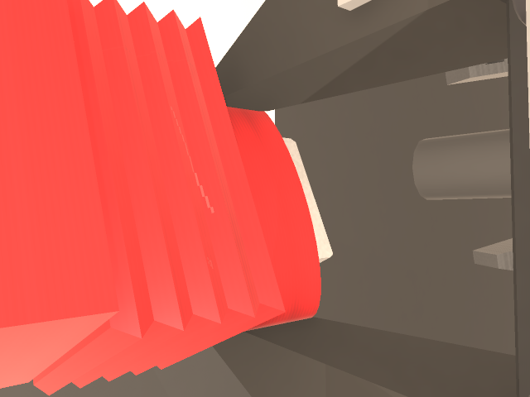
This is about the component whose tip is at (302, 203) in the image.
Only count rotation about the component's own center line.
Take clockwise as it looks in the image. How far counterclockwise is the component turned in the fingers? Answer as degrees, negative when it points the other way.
+24.3

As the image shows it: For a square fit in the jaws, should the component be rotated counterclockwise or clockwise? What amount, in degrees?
24.3° clockwise

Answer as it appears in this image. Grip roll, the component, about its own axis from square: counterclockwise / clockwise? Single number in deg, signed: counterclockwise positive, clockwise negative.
+24.3

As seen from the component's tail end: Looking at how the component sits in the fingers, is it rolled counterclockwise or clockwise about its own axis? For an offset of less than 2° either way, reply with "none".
Counterclockwise
